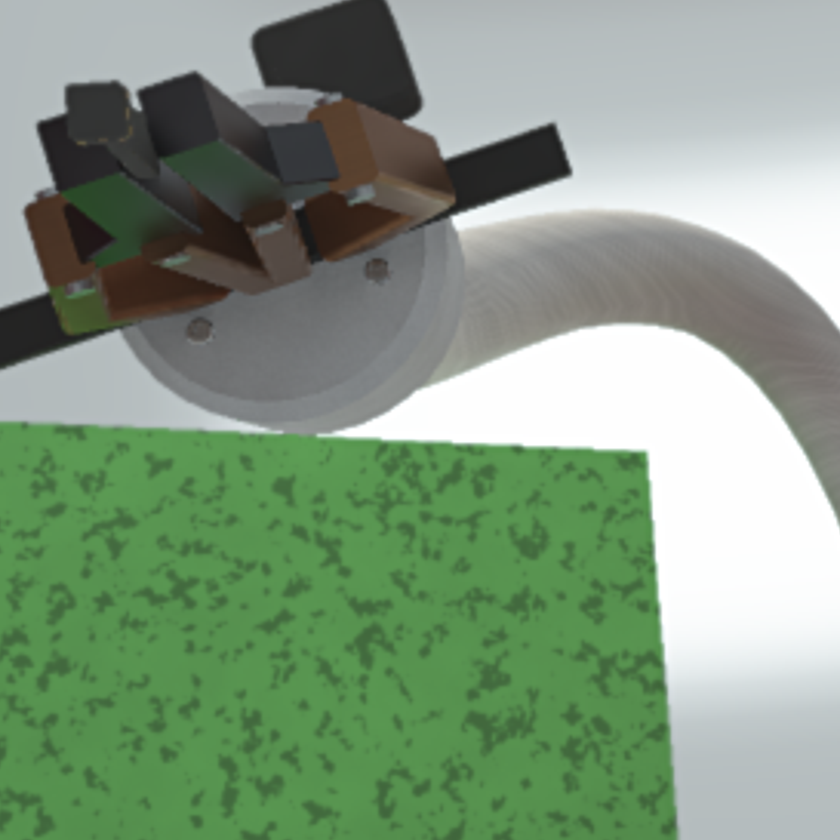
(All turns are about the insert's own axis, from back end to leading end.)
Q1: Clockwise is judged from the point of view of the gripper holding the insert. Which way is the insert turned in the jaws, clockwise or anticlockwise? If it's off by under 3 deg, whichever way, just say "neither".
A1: Anticlockwise
